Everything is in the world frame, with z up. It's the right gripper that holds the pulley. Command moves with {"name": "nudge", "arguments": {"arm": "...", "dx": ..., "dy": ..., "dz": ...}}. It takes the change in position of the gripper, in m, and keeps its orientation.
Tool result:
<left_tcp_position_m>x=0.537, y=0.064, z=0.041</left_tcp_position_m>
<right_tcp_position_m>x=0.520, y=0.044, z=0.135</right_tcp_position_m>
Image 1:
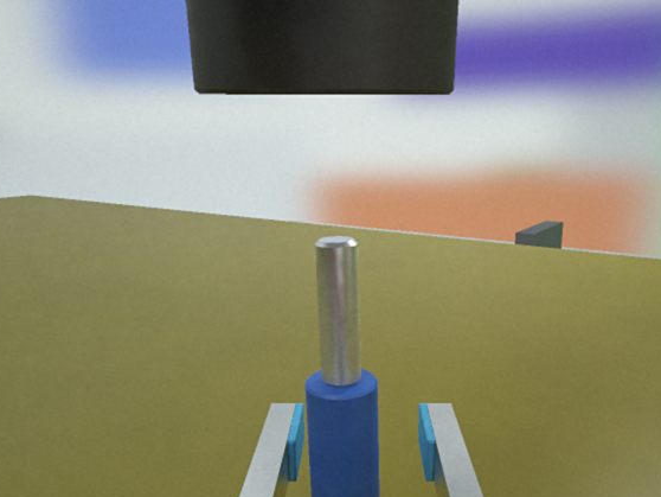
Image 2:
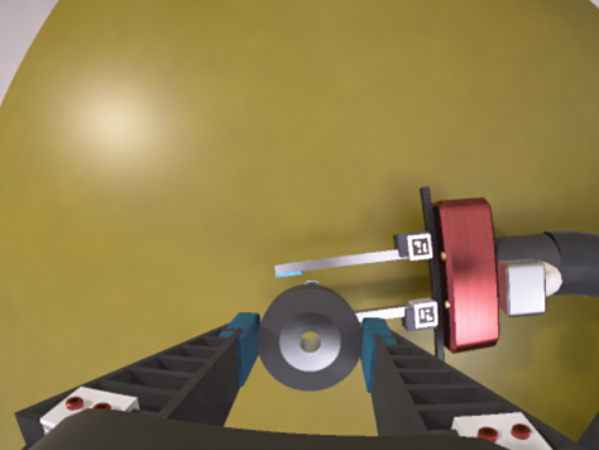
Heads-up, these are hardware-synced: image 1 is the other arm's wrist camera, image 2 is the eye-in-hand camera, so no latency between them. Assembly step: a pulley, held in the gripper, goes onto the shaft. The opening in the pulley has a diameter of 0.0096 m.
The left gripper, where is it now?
x=0.537, y=0.064, z=0.041
